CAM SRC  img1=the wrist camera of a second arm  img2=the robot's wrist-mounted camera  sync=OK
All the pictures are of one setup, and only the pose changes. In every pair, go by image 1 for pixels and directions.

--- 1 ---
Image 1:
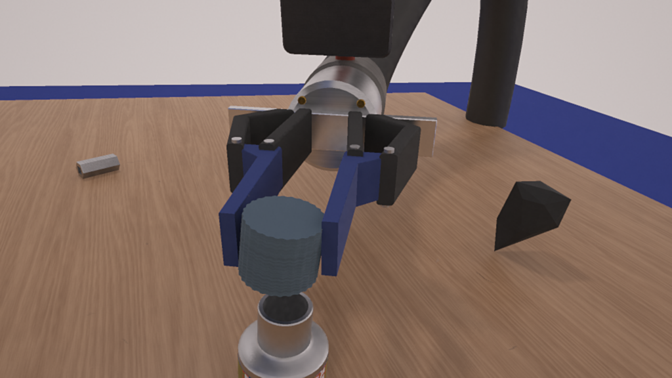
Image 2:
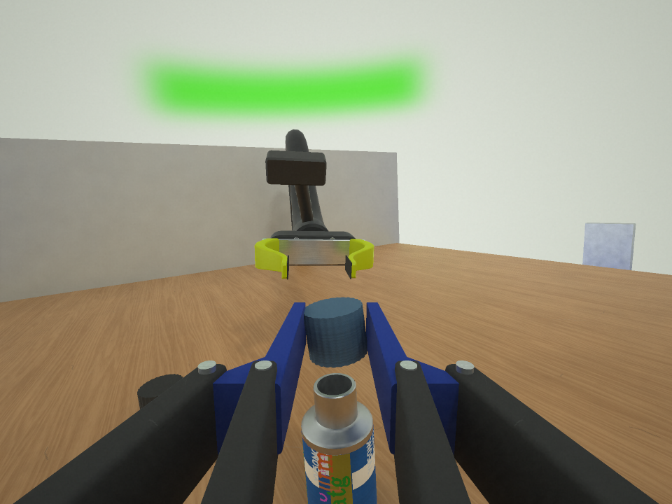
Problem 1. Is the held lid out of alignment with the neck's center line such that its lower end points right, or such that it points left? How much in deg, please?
4 degrees left
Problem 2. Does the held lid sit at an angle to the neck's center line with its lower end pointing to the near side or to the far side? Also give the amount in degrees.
1 degree to the far side
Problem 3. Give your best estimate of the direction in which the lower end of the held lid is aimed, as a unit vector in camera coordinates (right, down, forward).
[-0.16, 0.88, 0.44]
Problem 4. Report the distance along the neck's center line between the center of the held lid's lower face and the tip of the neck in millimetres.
16 mm

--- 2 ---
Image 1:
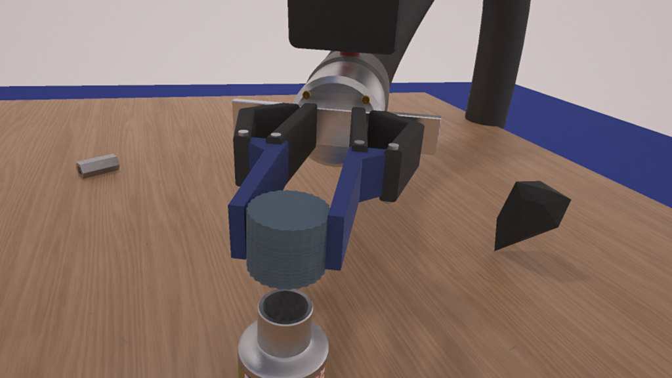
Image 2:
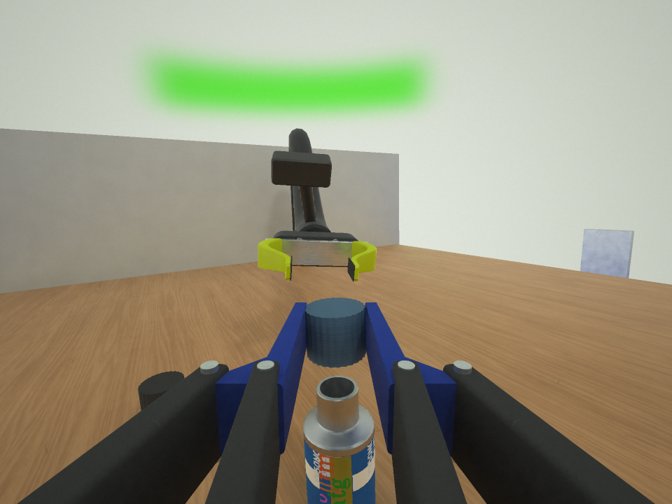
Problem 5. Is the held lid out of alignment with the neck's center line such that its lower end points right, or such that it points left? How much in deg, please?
0 degrees
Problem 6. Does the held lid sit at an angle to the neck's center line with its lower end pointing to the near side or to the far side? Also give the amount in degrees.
0 degrees
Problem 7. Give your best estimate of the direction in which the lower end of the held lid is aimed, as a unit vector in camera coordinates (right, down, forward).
[-0.09, 0.90, 0.43]
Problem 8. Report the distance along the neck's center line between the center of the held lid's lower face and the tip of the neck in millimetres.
18 mm

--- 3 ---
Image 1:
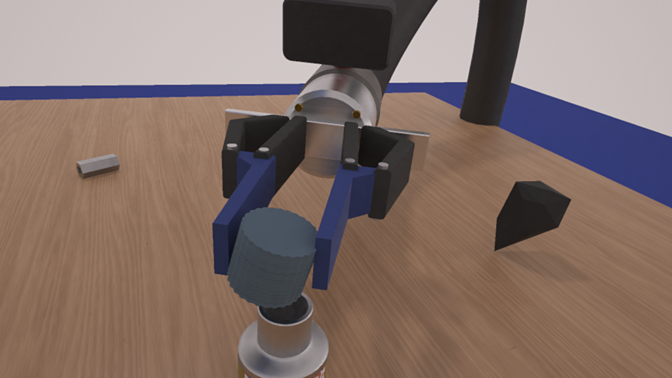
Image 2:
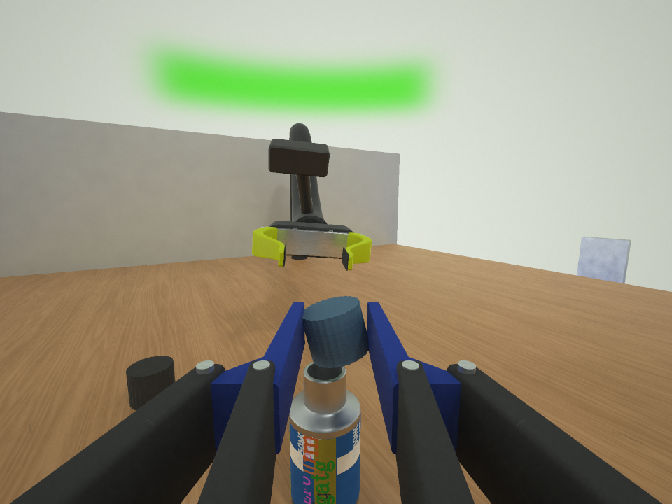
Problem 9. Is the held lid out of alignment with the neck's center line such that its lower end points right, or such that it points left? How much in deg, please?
13 degrees left
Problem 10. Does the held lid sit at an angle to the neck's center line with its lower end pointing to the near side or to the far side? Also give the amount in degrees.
3 degrees to the far side
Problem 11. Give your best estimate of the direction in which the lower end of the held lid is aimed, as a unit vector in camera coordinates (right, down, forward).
[-0.32, 0.84, 0.44]
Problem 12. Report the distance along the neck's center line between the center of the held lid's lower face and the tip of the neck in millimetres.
10 mm
